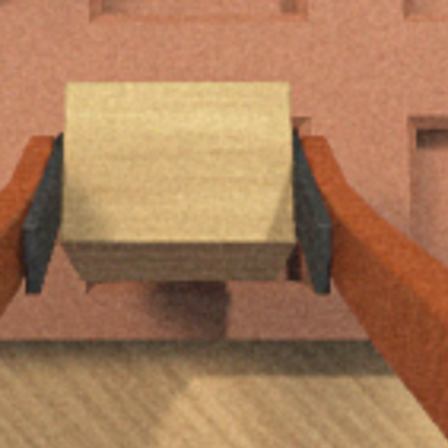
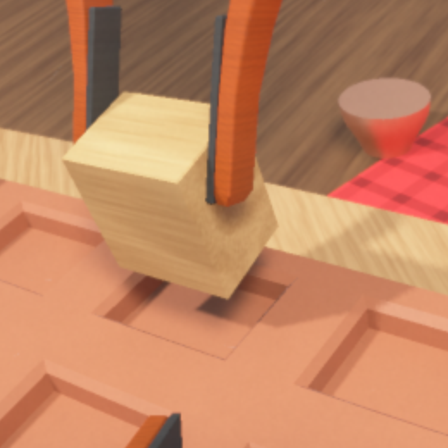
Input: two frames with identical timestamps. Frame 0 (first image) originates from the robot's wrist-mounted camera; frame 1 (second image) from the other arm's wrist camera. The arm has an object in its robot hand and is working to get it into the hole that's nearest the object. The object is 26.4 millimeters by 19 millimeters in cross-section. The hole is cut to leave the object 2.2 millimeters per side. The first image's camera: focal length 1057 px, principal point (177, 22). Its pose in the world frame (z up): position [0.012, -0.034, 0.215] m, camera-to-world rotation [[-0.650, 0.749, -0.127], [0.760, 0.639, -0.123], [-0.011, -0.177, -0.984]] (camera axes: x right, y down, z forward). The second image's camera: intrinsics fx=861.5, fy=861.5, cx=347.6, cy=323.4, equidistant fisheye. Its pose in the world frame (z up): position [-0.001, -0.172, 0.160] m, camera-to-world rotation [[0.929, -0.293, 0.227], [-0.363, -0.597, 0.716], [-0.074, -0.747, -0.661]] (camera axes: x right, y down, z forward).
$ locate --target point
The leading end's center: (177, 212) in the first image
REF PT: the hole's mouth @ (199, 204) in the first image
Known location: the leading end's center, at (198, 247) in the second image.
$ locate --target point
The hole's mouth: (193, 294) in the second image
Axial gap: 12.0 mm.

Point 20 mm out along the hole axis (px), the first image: (201, 203)
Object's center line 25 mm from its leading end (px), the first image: (177, 169)
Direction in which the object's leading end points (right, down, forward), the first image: [0.00, 0.37, 0.93]
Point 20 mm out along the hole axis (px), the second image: (174, 213)
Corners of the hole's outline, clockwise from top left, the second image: (101, 310), (168, 246), (287, 279), (222, 352)
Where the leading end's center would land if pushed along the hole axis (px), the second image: (209, 295)
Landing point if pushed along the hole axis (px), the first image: (178, 212)
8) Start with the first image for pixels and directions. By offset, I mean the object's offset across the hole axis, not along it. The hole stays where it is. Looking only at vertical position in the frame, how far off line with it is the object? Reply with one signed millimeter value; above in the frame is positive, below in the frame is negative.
-1 mm
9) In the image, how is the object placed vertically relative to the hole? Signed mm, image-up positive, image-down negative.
-1 mm
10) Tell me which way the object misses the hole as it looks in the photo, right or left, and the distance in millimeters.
Left, 3 millimeters
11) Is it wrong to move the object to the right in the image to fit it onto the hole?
No
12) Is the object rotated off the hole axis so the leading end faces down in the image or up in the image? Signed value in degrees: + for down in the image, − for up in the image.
12
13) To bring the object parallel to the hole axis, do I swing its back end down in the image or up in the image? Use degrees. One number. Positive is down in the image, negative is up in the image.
12
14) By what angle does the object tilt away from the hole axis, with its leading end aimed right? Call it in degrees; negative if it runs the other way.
-1
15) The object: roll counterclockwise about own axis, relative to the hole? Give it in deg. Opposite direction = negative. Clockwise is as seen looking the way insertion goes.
0
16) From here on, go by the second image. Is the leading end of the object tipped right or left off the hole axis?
Right
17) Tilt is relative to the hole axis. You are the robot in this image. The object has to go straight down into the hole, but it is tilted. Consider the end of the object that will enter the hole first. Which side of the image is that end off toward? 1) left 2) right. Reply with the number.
2
